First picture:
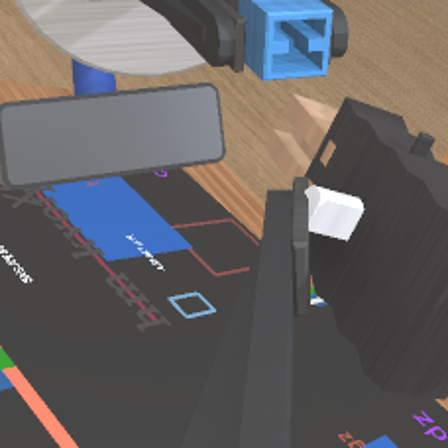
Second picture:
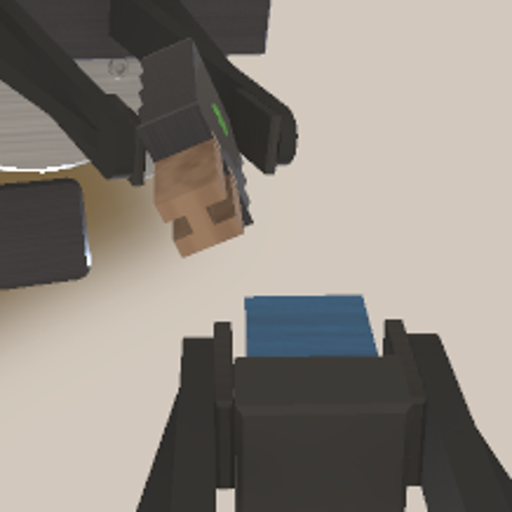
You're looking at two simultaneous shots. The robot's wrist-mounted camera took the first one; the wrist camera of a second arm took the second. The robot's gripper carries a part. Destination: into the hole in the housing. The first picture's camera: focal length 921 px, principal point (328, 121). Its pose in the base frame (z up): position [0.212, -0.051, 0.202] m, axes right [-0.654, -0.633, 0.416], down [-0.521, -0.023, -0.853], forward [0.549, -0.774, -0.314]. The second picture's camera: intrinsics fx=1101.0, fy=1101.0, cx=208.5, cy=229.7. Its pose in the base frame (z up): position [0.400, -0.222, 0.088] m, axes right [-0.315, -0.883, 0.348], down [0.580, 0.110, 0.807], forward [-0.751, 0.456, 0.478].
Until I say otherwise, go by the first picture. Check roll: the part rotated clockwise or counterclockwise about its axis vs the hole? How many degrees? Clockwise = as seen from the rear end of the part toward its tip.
clockwise, 22.4°
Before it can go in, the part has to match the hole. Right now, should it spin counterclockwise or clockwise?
counterclockwise
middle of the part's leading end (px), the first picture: (303, 128)
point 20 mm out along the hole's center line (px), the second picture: (290, 263)
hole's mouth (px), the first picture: (298, 46)
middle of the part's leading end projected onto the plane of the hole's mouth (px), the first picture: (237, 60)
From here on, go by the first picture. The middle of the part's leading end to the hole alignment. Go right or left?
right
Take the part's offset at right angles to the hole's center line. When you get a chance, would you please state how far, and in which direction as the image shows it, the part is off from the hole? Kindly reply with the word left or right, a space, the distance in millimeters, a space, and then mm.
left 11.6 mm
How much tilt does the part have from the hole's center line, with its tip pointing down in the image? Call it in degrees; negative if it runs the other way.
-2.7
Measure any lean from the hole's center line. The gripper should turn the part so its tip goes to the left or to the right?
So the tip goes to the left.
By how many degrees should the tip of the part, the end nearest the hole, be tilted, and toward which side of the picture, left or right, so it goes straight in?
2.6° to the left
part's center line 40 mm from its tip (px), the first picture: (428, 287)
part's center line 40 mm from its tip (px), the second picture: (191, 110)
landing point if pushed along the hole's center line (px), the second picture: (197, 331)
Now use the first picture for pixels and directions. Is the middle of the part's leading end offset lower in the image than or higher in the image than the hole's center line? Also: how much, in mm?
lower, 0.8 mm
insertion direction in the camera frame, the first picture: [-0.41, -0.39, 0.82]
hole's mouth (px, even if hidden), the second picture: (302, 344)
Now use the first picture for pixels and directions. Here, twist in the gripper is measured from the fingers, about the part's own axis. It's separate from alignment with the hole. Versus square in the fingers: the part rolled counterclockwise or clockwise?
clockwise
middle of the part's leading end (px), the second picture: (199, 220)
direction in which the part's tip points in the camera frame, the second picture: [0.04, 0.46, -0.89]
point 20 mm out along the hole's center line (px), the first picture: (346, 86)
